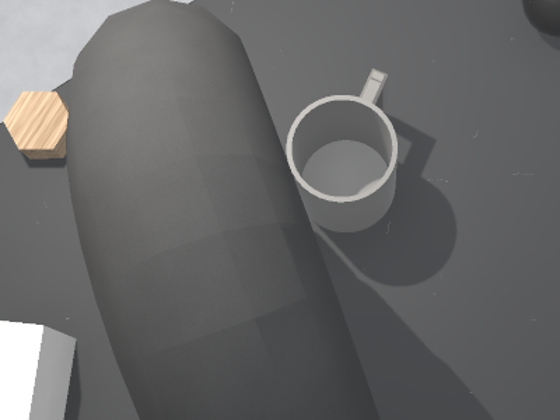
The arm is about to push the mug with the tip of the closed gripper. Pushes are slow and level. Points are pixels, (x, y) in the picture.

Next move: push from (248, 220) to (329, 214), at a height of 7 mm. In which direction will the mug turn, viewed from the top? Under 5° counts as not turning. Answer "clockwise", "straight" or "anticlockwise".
anticlockwise
